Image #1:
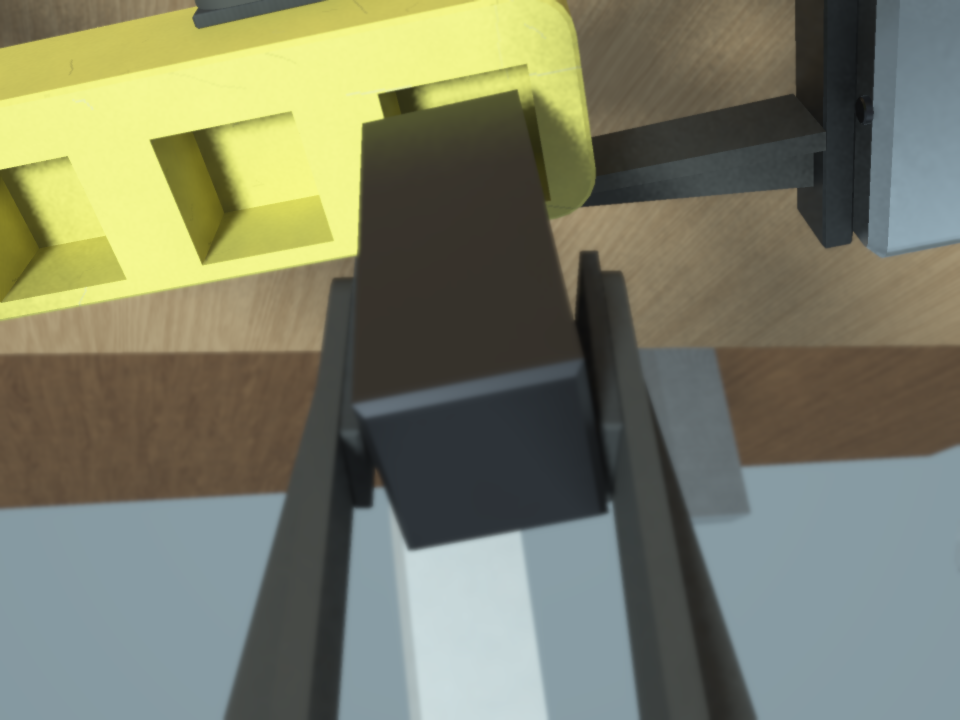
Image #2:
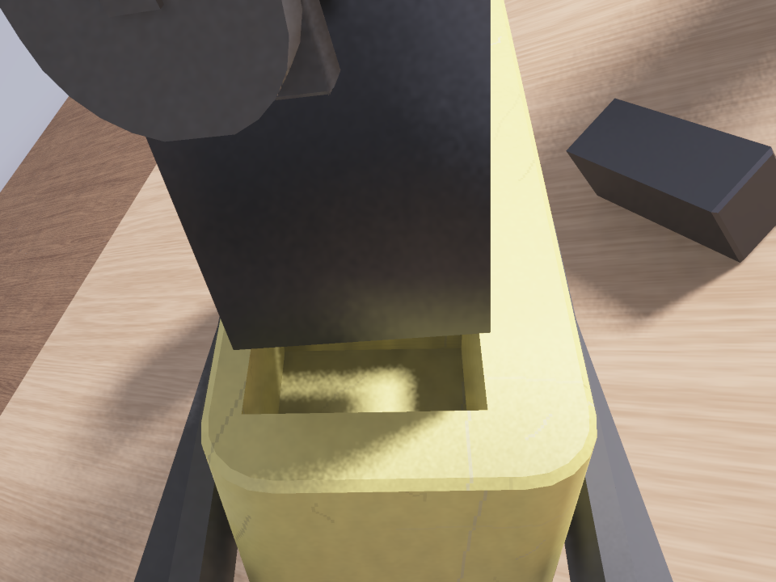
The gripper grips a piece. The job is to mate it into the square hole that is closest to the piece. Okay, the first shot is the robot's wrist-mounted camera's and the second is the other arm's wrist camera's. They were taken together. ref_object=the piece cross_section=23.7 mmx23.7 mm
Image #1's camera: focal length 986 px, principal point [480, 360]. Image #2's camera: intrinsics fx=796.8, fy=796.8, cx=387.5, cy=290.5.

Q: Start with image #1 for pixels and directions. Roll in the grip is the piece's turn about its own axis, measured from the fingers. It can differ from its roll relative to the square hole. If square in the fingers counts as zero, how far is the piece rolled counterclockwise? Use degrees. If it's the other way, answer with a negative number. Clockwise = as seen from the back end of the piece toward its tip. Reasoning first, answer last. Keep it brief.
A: Across its tip, its midline runs from [388, 186] to [522, 157]
Square in the fingers, that would run from [386, 175] to [523, 168]
So it's rolled about 10° counterclockwise
So: 10

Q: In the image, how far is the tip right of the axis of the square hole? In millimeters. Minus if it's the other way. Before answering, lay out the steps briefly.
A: Tip at [455, 171], square hole at [467, 149]
Gap along the axis ≈ 7.8 mm
Pushed straight in, it lands at [455, 151]
Its miss has a component of 11.4 px left
Scale that way ≈ 6.12 px/mm
Offset = 11.4 / 6.12 = 1.9 mm
So: -1.9

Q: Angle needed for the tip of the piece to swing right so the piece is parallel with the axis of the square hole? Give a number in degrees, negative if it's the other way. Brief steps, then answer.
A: Tip at [455, 171]
50 mm back along its center line: [479, 379]
If it were straight, that would be at [453, 357]
The difference has a component of 26.0 px right
At about 8.54 px/mm, that's 26.0 / 8.54 = 3.0 mm
Its back end leans asin(3.0 / 50) = 3° that way, so its tip points left
So: 3

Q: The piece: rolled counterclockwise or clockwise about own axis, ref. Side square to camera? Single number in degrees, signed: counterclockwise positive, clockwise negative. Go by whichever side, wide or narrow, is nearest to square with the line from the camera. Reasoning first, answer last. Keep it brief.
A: Across its tip, its midline runs from [388, 186] to [522, 157]
Square to the camera, that would run from [387, 179] to [523, 164]
So it's rolled about 6° counterclockwise
So: 6

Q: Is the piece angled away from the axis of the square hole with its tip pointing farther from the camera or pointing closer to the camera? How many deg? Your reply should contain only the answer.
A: Closer, 4°

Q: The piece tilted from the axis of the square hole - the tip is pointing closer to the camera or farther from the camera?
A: Closer

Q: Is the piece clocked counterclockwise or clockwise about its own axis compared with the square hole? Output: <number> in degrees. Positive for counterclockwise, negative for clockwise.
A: 0

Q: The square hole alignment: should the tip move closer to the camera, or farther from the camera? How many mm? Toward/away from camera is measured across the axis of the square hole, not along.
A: Closer, 0.4 mm
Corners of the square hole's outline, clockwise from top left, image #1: [377, 93], [527, 63], [551, 200], [412, 226]
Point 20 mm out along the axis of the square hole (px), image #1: [467, 205]
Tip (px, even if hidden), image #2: [363, 255]
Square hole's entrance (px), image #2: [365, 319]
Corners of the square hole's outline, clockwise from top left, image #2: [265, 245], [469, 241], [487, 410], [241, 414]
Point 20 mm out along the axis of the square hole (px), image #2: [357, 171]
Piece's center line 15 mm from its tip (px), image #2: [342, 138]
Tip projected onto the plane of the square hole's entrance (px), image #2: [366, 306]
